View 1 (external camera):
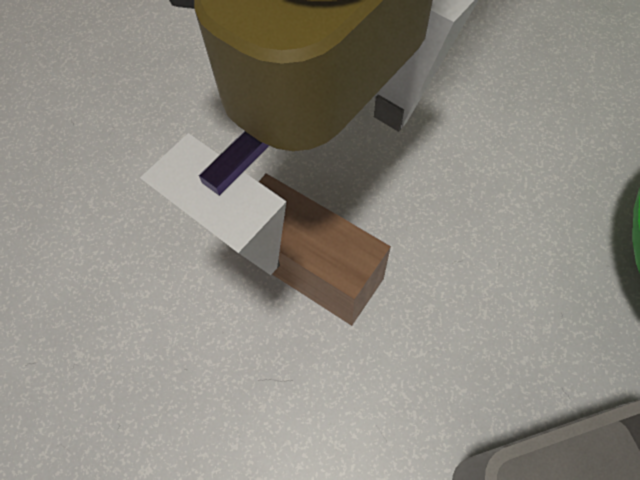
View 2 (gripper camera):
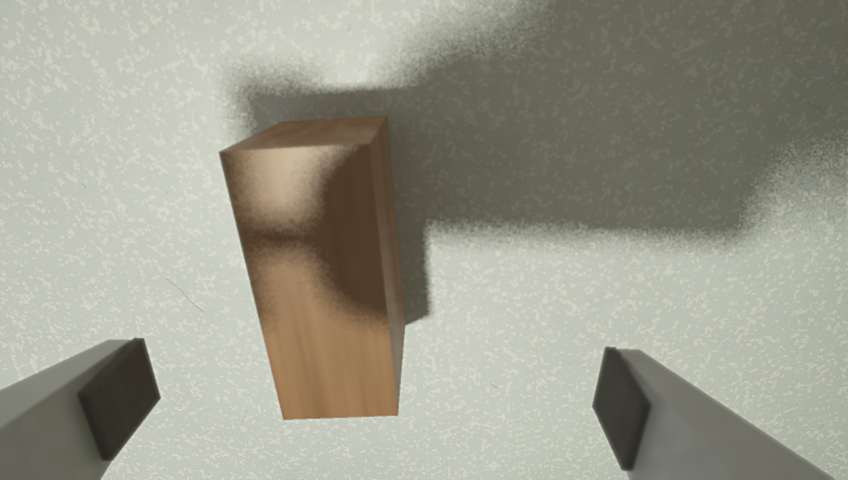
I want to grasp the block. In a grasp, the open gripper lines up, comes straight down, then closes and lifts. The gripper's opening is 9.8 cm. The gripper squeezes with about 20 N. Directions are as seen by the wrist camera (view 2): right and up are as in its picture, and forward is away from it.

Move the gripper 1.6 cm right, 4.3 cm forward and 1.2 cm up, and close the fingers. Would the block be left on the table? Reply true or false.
true

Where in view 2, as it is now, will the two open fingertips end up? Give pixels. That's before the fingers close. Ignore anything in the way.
[288, 291] and [595, 297]

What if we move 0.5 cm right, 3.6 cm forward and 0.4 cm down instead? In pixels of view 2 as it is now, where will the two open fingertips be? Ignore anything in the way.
[242, 348] and [566, 354]

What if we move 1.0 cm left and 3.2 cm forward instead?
[186, 336] and [519, 342]

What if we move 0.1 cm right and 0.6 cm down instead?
[156, 395] and [600, 403]

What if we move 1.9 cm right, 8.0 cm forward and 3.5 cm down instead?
[322, 396] and [565, 401]

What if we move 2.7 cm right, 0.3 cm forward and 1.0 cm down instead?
[279, 406] and [708, 415]

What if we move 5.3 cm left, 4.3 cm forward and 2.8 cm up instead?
[70, 240] and [378, 246]

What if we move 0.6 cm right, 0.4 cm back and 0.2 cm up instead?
[168, 362] and [632, 371]
